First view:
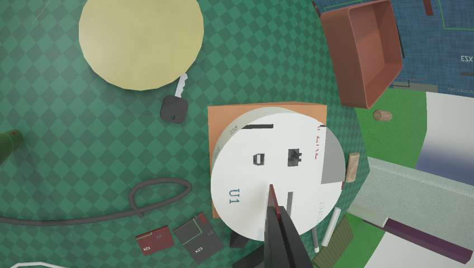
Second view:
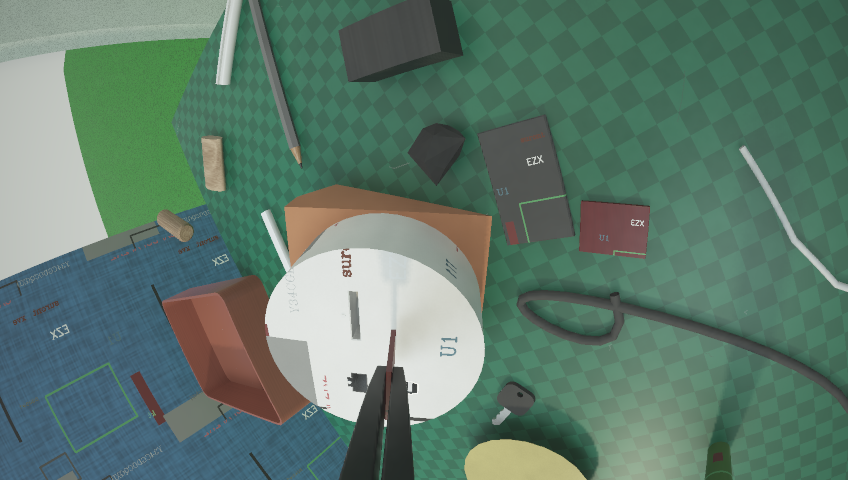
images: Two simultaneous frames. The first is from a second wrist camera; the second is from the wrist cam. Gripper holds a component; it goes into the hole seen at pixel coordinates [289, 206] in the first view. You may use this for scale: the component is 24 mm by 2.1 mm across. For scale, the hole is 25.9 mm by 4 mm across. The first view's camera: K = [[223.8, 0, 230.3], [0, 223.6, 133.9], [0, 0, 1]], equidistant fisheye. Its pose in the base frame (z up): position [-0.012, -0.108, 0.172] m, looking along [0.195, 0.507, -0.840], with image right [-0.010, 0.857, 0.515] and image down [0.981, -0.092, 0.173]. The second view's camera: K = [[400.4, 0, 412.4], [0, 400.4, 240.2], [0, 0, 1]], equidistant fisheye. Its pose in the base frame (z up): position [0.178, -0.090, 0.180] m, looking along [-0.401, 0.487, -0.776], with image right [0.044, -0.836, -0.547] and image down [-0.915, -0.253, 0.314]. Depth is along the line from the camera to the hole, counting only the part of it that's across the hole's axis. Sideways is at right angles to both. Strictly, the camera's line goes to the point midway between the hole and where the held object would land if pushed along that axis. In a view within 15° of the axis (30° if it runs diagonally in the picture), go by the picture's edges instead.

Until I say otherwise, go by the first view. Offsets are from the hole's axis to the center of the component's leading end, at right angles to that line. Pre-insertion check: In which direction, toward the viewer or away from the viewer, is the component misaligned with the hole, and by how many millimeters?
Toward the viewer, 20 mm
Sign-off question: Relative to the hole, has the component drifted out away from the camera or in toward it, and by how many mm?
In toward the camera, 20 mm
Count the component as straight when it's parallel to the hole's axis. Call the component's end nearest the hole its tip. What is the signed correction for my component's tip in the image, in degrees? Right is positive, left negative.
-7°
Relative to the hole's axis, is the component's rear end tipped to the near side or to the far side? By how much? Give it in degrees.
3 degrees to the far side
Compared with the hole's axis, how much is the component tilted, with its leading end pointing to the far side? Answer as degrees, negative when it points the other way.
-3
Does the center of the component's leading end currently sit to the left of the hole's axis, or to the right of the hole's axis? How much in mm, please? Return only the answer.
10 mm left
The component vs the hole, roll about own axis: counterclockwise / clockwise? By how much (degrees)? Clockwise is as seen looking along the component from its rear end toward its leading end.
2 degrees clockwise
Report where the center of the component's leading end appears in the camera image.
(269, 198)
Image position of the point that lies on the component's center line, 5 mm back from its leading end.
(270, 202)
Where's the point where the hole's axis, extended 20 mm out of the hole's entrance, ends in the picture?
(297, 220)
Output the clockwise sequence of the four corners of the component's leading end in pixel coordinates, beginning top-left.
(269, 184), (272, 184), (269, 211), (266, 211)
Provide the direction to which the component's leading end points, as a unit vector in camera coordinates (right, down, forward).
[0.02, -0.32, 0.95]
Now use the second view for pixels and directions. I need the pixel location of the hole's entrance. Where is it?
(354, 316)
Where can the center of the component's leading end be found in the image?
(392, 352)
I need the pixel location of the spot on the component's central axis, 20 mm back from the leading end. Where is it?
(390, 378)
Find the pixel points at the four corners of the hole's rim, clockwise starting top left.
(348, 291), (357, 292), (360, 340), (352, 339)
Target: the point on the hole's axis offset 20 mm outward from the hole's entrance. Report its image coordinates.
(343, 343)
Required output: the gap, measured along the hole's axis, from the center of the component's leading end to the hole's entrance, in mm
7
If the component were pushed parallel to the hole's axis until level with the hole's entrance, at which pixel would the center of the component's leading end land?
(394, 343)
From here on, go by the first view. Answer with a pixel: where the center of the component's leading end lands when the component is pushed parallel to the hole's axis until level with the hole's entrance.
(267, 194)
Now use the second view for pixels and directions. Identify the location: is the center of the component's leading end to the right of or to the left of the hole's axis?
Right
